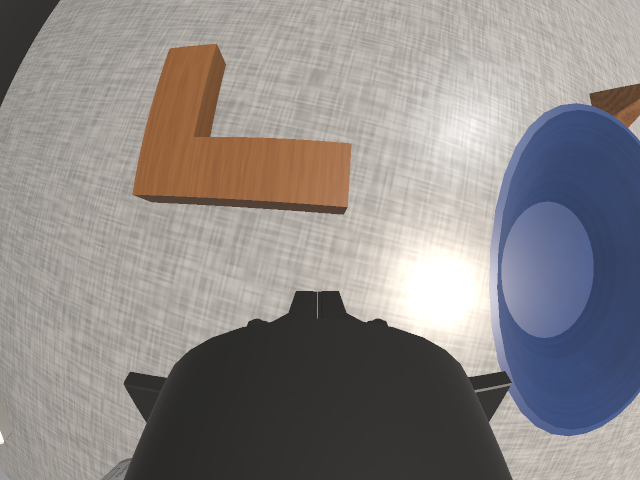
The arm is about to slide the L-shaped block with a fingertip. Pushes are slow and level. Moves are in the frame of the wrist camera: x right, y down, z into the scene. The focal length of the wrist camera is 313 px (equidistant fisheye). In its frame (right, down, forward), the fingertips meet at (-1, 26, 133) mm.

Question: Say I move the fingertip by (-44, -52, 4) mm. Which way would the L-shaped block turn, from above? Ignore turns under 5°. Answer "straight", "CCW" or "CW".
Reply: straight

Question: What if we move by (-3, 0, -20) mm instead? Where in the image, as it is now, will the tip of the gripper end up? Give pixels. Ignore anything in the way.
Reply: (308, 310)
